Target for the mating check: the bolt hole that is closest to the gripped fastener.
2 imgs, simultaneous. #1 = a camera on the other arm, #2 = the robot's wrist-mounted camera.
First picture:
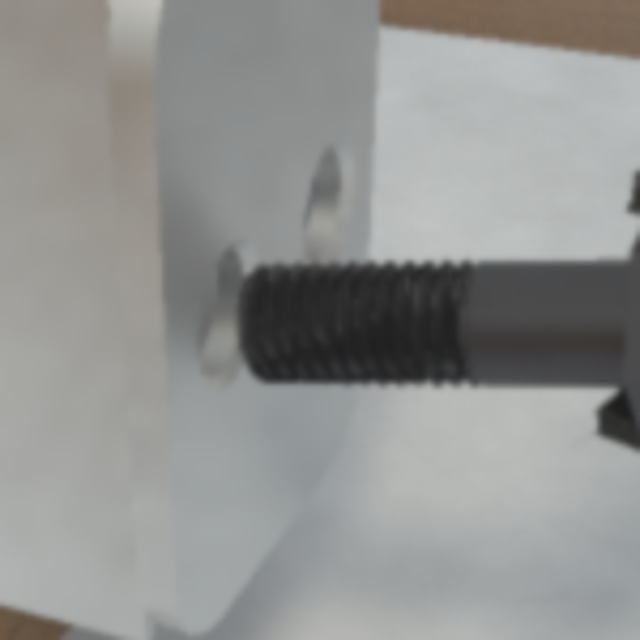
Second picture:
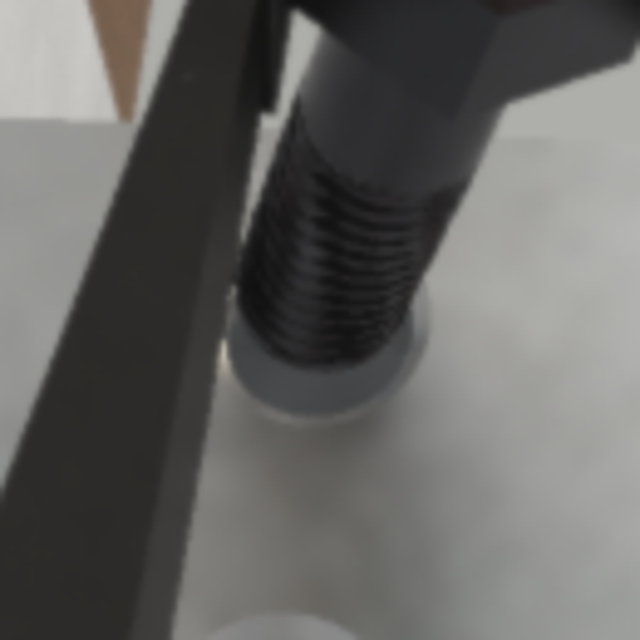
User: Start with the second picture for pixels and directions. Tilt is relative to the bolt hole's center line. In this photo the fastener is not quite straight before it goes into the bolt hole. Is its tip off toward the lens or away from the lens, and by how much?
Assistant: Away from the lens, 2.9°

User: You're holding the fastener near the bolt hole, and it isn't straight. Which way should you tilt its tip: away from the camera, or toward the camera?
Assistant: toward

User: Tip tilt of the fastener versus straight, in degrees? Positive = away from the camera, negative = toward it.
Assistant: +2.9°

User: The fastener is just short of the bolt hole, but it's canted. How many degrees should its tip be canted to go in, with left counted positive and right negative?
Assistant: -12.6°

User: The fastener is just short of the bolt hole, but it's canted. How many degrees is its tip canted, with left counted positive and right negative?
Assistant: +12.6°

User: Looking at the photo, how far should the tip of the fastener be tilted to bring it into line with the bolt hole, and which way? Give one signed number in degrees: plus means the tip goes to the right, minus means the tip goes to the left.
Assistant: 12.6°
